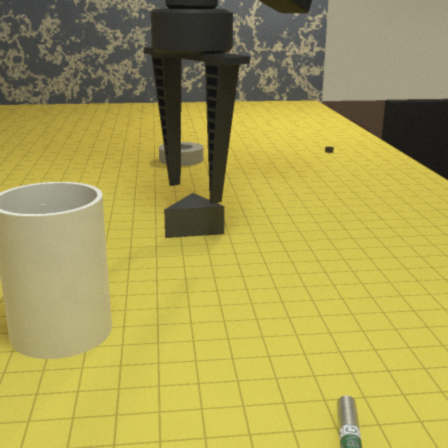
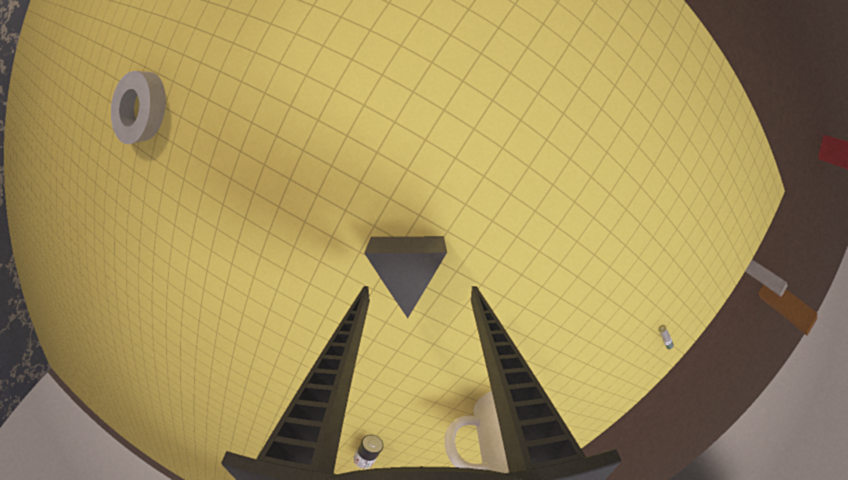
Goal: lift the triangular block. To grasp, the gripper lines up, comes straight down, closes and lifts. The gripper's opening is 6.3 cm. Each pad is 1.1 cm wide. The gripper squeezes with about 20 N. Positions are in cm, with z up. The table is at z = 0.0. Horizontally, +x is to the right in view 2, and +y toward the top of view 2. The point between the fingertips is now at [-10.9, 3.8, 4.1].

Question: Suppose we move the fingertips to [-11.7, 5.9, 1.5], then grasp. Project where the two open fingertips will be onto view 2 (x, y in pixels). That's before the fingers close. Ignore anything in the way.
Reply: [361, 245] and [456, 245]

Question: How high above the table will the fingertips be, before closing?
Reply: 1.5 cm

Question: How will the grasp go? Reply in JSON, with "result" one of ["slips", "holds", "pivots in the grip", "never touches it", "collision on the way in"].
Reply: {"result": "holds"}

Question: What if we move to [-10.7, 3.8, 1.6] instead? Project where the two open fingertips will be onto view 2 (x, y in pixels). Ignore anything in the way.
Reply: [378, 274] and [469, 274]

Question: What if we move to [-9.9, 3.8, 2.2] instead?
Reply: [388, 279] and [481, 278]

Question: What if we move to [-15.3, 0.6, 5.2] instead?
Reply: [308, 341] and [402, 345]
